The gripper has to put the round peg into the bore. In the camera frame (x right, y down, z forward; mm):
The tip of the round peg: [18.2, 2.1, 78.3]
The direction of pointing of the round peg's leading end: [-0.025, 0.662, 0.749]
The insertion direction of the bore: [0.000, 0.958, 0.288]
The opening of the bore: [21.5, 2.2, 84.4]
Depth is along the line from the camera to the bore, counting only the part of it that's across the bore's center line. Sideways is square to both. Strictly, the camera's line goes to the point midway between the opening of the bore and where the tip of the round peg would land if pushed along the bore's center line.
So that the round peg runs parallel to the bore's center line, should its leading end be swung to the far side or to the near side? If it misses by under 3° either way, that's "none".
Near side
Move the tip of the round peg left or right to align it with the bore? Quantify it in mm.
2 mm right
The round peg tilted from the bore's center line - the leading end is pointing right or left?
Left
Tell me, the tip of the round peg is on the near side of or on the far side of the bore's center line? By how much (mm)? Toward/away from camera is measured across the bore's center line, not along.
6 mm to the near side
